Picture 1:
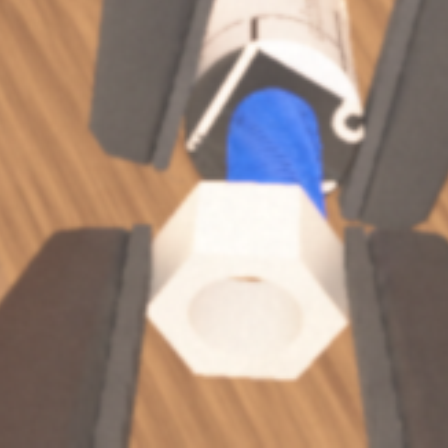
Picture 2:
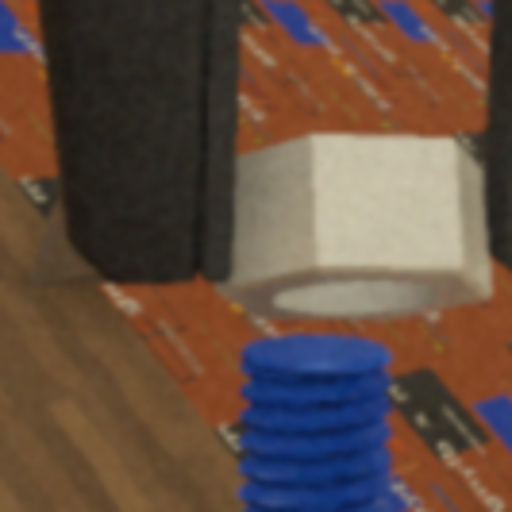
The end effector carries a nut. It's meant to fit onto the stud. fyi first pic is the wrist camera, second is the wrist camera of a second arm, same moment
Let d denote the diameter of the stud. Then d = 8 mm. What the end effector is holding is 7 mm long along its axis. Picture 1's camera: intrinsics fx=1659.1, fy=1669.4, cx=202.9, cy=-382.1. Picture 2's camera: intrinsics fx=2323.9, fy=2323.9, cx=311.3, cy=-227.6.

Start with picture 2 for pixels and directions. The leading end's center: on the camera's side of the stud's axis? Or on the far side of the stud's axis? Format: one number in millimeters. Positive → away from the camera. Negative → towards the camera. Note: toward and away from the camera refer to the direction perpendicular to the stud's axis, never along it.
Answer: 0.5
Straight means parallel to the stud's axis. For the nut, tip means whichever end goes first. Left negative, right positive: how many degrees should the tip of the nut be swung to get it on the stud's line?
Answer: -3°
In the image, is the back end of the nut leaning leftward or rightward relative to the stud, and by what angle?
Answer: Leftward, 3°
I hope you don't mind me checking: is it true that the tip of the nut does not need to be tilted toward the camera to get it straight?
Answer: Yes
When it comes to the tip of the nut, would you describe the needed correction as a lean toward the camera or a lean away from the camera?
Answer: Away
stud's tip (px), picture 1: (276, 227)
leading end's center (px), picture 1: (250, 242)
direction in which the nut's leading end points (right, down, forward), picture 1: [0.07, -0.47, 0.88]
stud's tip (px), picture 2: (316, 349)
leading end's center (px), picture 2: (355, 298)
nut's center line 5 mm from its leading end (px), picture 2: (351, 201)
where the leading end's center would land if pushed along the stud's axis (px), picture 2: (355, 347)
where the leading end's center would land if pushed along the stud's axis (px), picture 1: (249, 226)
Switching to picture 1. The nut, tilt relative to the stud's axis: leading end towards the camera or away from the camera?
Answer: towards
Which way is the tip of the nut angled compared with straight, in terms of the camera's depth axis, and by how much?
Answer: Toward the camera, 21°
